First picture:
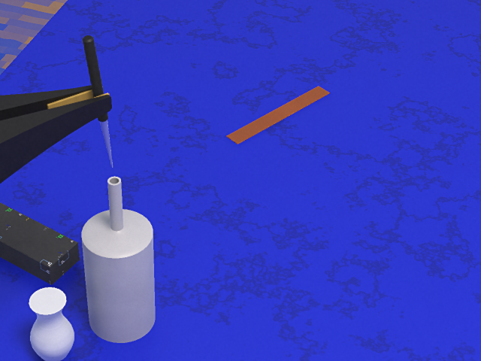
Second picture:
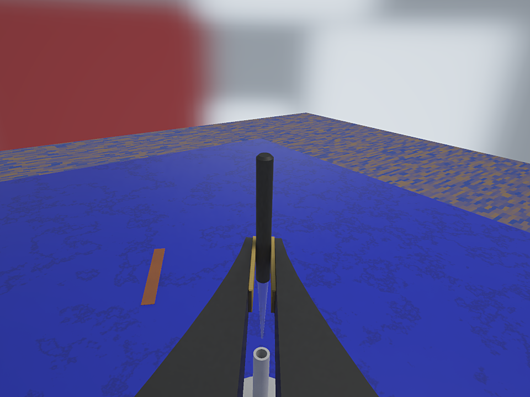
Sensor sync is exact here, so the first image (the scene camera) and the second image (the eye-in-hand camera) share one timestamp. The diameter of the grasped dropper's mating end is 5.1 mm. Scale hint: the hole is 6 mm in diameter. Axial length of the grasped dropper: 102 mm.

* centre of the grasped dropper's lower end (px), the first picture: (112, 167)
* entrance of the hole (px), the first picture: (114, 180)
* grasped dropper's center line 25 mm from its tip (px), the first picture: (106, 137)
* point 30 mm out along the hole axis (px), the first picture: (112, 145)
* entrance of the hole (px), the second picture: (261, 353)
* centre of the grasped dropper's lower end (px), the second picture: (262, 338)
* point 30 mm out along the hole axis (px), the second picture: (262, 309)
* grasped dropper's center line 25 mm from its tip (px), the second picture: (262, 303)
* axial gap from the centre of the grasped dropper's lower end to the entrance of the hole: 12.0 mm
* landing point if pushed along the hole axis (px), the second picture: (261, 354)
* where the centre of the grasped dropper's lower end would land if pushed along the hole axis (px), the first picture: (113, 181)
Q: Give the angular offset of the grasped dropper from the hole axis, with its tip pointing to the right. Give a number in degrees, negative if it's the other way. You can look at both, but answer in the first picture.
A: 5.4
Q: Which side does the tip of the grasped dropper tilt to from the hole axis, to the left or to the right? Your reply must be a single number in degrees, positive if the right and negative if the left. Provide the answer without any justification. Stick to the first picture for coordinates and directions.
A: 5.4
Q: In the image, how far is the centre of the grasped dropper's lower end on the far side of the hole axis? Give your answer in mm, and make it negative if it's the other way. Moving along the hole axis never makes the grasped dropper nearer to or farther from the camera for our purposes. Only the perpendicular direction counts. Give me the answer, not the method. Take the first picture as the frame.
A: -0.4
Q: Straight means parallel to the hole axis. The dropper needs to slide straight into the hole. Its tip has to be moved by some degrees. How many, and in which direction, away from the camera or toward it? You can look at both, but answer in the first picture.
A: 2.0 degrees, toward the camera.
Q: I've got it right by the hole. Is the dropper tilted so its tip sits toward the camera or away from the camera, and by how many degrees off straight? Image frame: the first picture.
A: Tip away from the camera, 2.0°
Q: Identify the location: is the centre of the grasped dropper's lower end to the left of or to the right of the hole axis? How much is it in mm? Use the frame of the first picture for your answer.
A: 0.8 mm left
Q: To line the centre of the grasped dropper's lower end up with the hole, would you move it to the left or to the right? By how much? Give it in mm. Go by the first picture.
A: 0.8 mm right
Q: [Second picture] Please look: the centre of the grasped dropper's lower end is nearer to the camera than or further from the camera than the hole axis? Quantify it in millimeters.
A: 0.9 mm nearer
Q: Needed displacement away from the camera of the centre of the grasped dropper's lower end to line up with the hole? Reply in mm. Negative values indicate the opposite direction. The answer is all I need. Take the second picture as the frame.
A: 0.9
